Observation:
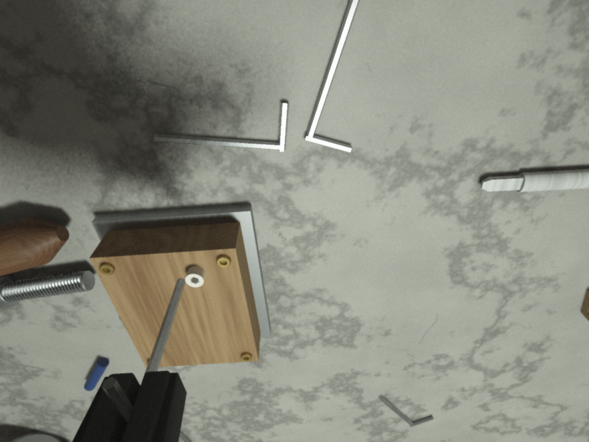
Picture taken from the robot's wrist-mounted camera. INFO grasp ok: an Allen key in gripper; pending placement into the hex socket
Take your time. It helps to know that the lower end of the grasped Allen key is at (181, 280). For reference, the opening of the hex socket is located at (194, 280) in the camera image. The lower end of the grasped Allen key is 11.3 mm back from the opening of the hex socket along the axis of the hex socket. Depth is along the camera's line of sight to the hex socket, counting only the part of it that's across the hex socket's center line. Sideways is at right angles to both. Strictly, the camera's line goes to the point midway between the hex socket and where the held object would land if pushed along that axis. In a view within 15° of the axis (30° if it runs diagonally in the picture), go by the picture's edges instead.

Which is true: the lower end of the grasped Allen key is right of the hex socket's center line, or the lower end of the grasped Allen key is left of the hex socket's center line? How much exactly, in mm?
left, 4.6 mm
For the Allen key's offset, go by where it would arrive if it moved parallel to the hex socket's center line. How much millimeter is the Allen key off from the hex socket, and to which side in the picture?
4.6 mm to the left
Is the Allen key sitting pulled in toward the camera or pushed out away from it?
Pulled in toward the camera, 10.2 mm.
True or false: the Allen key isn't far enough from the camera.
True
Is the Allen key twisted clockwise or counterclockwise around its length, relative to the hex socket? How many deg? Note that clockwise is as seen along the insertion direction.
Unclear from this view: probably between 9° clockwise and 35° counterclockwise. A closer look or another angle would help.
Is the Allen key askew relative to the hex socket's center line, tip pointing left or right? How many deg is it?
0°
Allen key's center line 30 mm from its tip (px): (157, 353)
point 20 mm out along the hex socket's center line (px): (183, 320)
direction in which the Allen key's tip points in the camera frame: [-0.02, -0.57, 0.82]
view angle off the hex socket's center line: 46°
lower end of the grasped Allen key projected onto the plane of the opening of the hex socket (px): (188, 259)
